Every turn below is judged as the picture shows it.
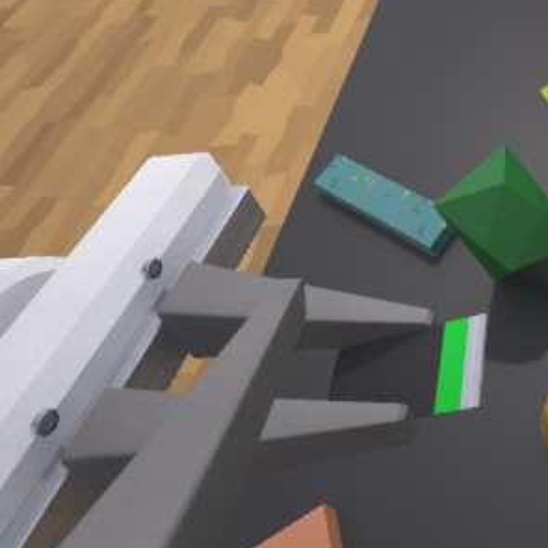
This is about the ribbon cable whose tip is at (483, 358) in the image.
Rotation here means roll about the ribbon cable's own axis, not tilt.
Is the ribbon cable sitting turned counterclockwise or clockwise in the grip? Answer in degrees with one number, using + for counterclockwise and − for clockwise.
12
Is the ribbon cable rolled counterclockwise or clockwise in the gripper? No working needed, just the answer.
Counterclockwise
